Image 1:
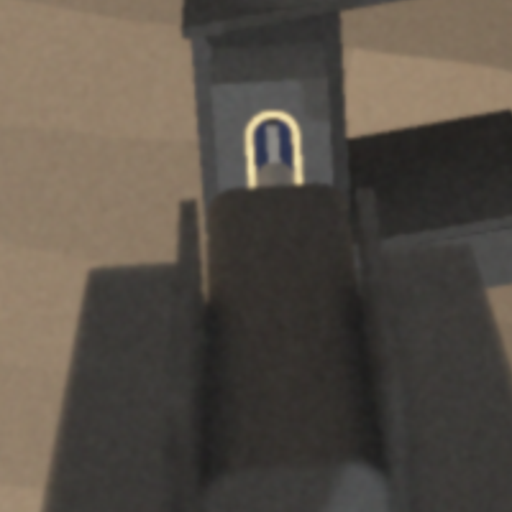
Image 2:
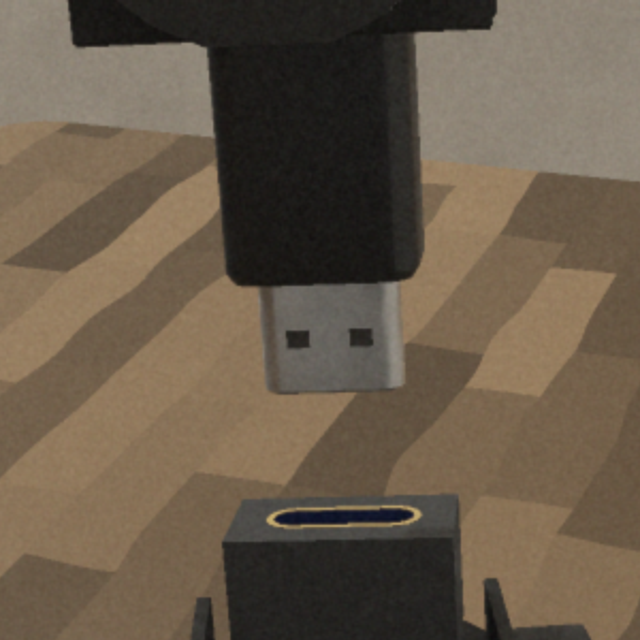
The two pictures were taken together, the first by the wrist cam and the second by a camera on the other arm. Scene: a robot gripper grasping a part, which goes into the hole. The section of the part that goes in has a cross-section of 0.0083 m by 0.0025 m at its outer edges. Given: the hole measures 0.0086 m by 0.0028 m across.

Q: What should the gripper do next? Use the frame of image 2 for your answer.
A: It's lined up and straight, so slide it straight in.

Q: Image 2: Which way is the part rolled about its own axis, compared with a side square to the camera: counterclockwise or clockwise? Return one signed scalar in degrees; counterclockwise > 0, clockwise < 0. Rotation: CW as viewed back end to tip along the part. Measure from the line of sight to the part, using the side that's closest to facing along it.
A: -7
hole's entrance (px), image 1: (275, 175)
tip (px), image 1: (278, 220)
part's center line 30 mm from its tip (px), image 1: (292, 445)
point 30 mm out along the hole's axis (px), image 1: (287, 374)
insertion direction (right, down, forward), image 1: [-0.08, -0.34, 0.94]
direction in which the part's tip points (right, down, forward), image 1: [-0.08, -0.34, 0.94]
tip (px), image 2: (335, 388)
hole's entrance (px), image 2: (343, 517)
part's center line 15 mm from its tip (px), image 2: (318, 129)
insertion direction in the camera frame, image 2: [0.05, 0.94, 0.33]
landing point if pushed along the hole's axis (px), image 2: (343, 517)
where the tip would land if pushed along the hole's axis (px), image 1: (275, 175)
